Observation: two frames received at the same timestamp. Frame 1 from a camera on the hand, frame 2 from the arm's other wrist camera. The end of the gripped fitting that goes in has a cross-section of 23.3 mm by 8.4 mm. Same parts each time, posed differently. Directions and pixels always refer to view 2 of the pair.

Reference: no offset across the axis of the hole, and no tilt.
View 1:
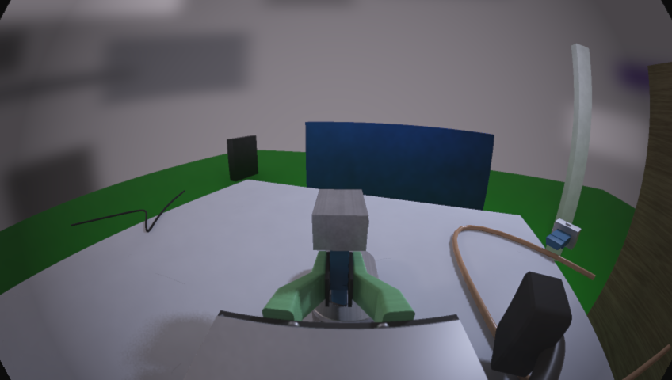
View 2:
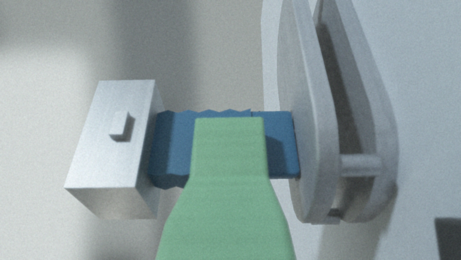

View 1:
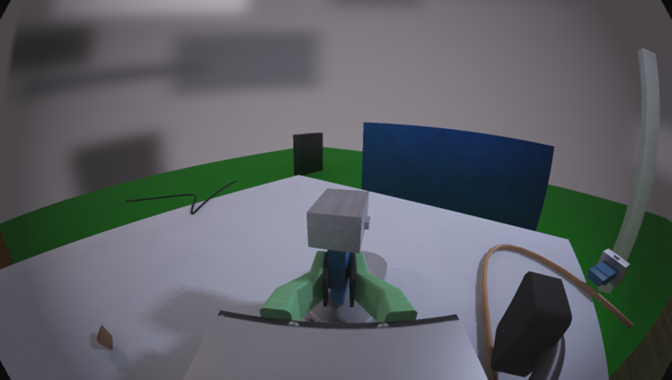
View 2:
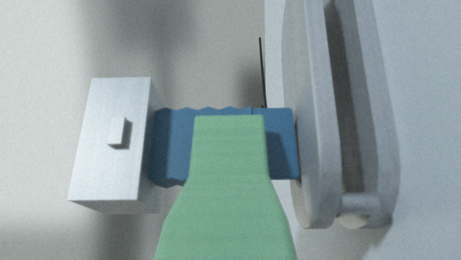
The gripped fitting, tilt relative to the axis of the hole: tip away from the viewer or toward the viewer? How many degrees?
0 deg
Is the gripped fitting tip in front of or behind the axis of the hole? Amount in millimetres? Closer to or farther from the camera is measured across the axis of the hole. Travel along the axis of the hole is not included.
1 mm in front
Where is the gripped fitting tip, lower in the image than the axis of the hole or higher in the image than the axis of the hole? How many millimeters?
1 mm higher
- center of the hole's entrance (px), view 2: (295, 150)
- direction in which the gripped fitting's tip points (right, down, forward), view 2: [1.00, -0.02, -0.02]
